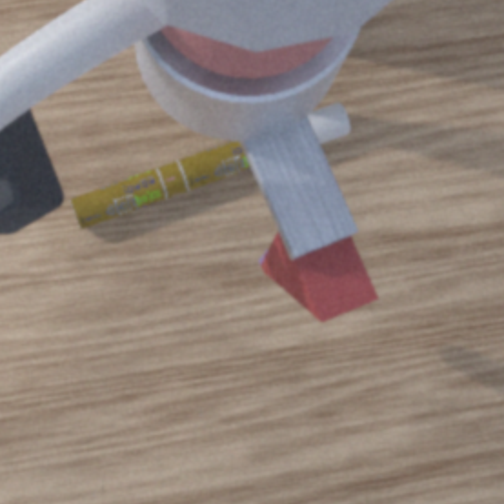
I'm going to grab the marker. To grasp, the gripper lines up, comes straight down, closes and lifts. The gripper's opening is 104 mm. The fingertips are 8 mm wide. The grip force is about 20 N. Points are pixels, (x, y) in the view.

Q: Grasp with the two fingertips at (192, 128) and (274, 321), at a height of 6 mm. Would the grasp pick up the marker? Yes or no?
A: Yes
